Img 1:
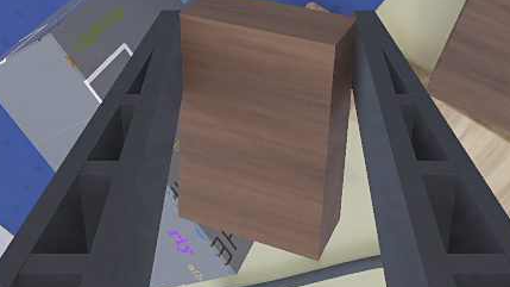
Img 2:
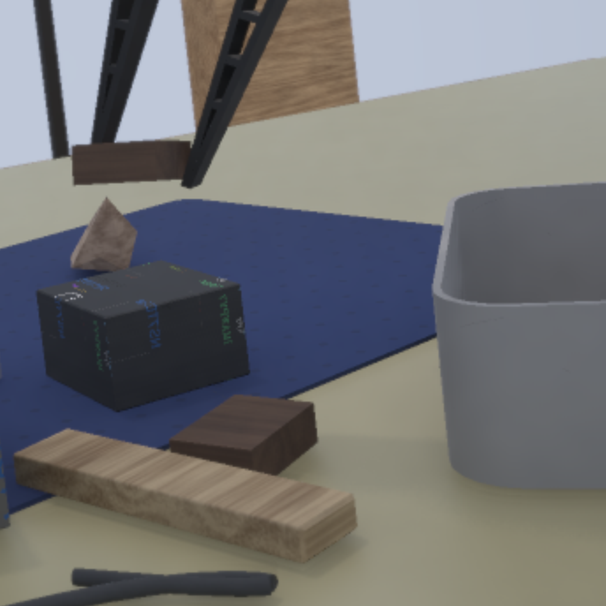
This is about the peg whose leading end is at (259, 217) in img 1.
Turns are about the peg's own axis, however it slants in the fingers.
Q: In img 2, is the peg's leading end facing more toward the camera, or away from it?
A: Toward
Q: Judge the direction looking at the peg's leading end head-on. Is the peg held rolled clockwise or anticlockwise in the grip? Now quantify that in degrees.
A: 23 degrees anticlockwise
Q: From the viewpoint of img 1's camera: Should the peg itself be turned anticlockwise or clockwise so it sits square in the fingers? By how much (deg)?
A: 23 degrees anticlockwise
